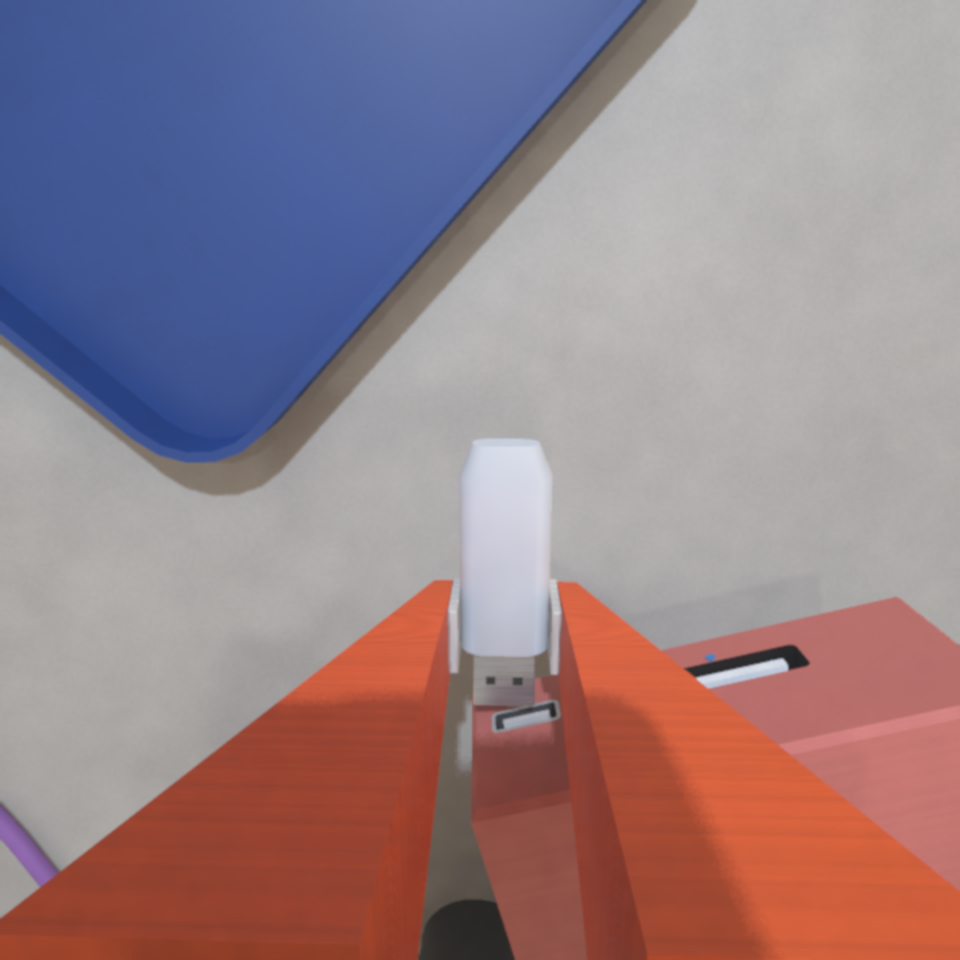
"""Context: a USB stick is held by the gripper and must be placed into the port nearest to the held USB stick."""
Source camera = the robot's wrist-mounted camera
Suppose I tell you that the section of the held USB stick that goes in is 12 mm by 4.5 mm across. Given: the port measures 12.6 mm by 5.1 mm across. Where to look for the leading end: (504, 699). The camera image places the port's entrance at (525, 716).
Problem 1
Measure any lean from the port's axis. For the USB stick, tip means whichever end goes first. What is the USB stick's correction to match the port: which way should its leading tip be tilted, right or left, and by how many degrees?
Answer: Right, 14 degrees
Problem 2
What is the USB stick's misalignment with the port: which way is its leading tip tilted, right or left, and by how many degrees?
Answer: Left, 14 degrees
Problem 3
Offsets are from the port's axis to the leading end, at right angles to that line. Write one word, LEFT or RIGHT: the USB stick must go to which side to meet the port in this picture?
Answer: RIGHT
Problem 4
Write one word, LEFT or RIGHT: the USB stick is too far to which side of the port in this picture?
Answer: LEFT
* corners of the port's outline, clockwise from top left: (495, 715), (554, 701), (557, 717), (495, 730)
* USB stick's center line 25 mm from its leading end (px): (504, 585)
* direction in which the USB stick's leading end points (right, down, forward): [0.00, 0.96, 0.28]
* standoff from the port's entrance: 5.0 mm
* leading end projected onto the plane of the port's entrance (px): (510, 720)
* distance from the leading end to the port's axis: 3.3 mm
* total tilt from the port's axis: 14°
